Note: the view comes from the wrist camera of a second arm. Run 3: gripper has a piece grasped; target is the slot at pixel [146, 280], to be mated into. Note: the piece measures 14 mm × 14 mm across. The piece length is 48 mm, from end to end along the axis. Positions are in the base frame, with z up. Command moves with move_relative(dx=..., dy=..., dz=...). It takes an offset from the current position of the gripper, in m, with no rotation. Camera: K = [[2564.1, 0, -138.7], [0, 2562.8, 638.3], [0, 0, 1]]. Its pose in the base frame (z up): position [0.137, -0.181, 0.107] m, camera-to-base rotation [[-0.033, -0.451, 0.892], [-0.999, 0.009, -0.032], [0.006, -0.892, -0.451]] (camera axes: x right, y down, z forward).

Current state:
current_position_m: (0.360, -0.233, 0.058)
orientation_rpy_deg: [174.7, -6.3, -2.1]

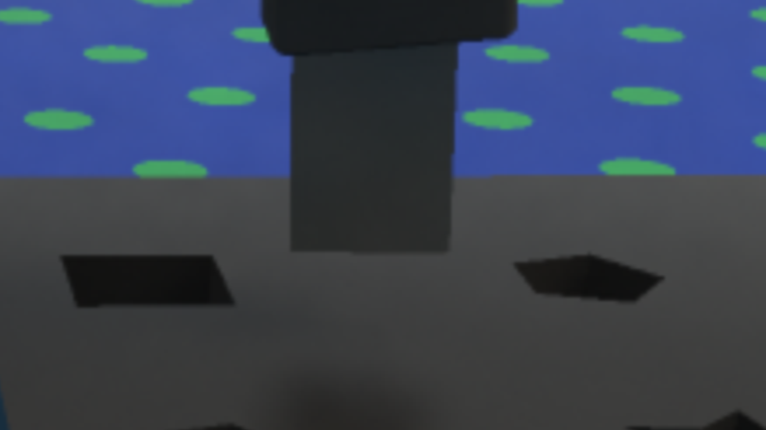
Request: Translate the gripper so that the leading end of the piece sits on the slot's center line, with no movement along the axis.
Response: move_relative(dx=0.010, dy=0.019, dz=0.000)

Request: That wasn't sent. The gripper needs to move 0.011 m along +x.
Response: move_relative(dx=0.011, dy=0.000, dz=0.000)
